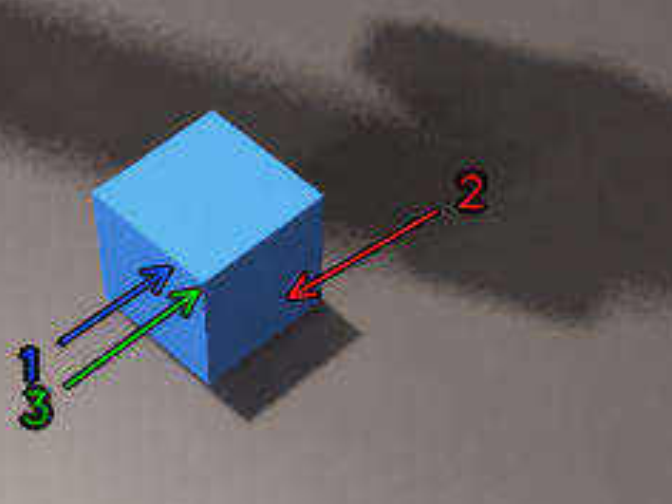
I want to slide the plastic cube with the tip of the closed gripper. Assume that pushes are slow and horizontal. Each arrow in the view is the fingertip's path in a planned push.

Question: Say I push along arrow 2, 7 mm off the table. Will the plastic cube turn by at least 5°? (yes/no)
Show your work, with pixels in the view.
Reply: The push goes from [436, 211] to [291, 296].
In the view, it goes mostly left.
The center of mass is at [210, 247]. Projected to the push's height, it's at [212, 282].
The push's line passes below the center of mass.
Pushing left, below the center of mass, turns it clockwise.
Answer: yes
